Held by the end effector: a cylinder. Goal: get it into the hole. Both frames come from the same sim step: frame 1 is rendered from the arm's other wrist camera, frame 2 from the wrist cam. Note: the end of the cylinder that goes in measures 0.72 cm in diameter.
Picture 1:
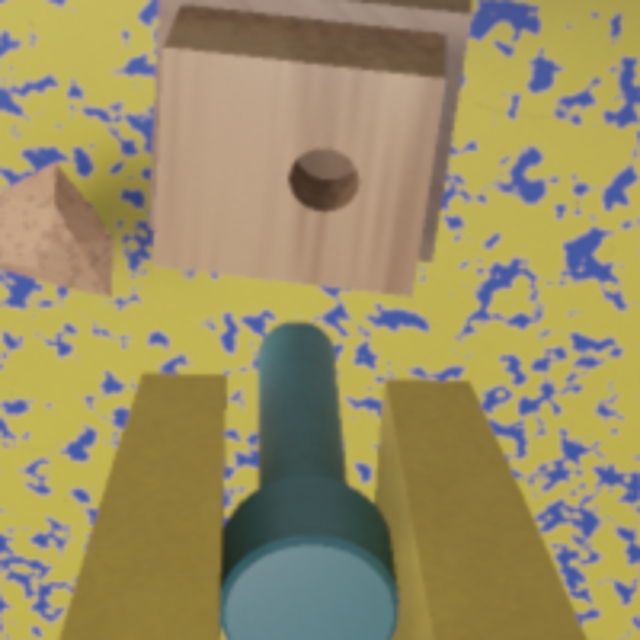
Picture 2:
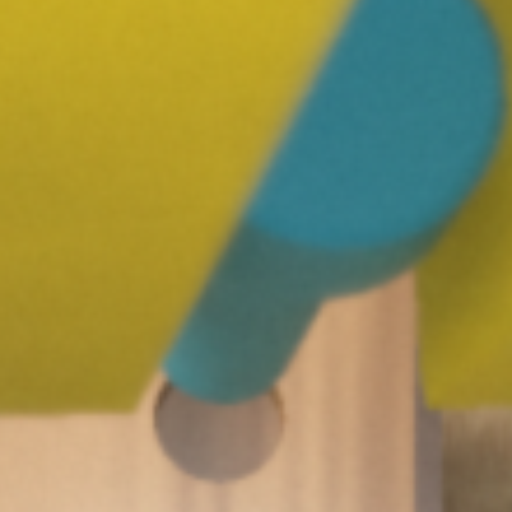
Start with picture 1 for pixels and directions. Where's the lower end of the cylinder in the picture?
(296, 355)
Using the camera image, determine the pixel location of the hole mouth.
(323, 180)
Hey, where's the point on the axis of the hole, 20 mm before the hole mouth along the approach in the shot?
(310, 270)
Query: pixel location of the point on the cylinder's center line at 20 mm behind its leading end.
(302, 471)
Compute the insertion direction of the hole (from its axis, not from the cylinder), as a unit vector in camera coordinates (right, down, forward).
[0.11, -0.53, 0.84]
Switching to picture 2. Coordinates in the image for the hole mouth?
(219, 417)
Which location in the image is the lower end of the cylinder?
(223, 333)
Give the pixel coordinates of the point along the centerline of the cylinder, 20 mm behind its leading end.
(274, 220)
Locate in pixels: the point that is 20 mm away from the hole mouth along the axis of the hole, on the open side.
(222, 376)
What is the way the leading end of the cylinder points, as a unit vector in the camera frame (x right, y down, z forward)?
[0.02, 0.25, 0.97]
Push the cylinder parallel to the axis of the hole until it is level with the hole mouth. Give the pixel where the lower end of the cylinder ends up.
(218, 416)
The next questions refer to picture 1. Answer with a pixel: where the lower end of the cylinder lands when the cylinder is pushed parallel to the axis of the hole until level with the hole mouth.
(323, 179)
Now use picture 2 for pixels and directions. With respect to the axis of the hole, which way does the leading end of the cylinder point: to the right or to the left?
Left
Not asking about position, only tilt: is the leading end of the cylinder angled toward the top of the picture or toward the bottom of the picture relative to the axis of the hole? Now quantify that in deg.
Down, 6 degrees
